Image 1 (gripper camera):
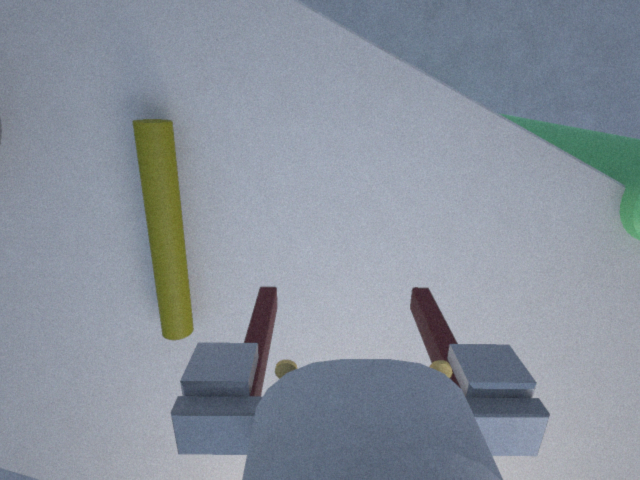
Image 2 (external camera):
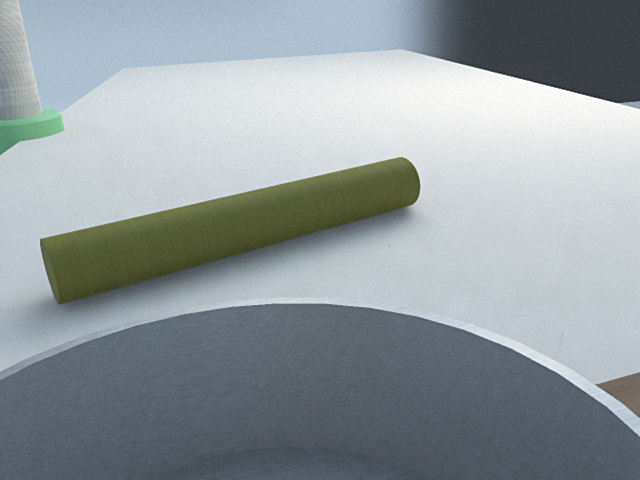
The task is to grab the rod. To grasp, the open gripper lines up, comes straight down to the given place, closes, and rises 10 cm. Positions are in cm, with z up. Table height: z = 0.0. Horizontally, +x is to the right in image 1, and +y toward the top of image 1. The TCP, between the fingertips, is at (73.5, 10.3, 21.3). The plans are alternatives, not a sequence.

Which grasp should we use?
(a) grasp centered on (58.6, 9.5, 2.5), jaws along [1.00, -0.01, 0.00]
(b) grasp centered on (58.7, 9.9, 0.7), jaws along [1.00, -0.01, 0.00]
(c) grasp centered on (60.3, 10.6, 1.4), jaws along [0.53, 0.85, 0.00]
(b)

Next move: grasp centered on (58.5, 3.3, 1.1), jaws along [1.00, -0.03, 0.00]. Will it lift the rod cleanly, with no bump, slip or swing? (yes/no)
yes

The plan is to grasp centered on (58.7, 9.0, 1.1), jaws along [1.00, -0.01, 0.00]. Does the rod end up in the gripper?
Yes.

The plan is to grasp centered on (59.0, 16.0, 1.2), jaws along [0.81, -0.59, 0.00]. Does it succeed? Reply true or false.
false

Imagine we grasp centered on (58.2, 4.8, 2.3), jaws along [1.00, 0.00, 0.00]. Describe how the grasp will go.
It slips out of the fingers as they lift.

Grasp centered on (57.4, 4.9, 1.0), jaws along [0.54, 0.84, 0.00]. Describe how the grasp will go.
A finger hits the rod on the way in.
